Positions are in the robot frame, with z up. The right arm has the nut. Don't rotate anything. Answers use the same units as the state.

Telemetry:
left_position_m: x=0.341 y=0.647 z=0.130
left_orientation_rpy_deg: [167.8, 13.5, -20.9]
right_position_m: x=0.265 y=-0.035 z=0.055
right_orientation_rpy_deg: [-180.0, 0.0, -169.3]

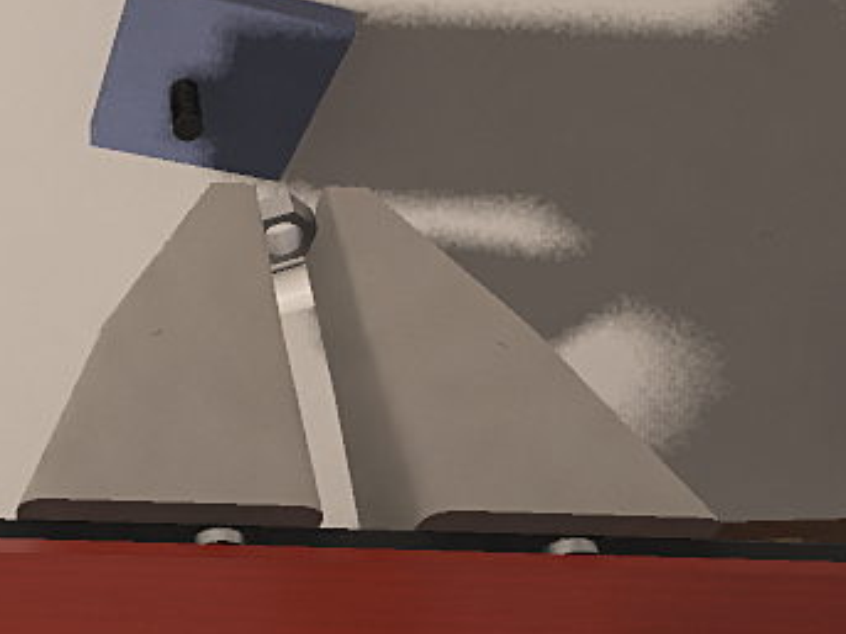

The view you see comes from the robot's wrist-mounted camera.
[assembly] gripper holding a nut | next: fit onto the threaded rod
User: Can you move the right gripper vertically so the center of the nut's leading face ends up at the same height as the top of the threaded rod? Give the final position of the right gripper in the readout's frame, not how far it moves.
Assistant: x=0.265 y=-0.035 z=0.022

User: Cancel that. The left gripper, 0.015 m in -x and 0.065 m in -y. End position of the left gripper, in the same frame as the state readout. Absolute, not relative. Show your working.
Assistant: Now at x=0.341 y=0.647 z=0.130
Move by x=-0.015 y=-0.065 z=0.000
x: 0.341 - 0.015 = 0.326
y: 0.647 - 0.065 = 0.582
z: 0.130 + 0.000 = 0.130
Answer: x=0.326 y=0.582 z=0.130

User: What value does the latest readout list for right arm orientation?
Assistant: [-180.0, 0.0, -169.3]
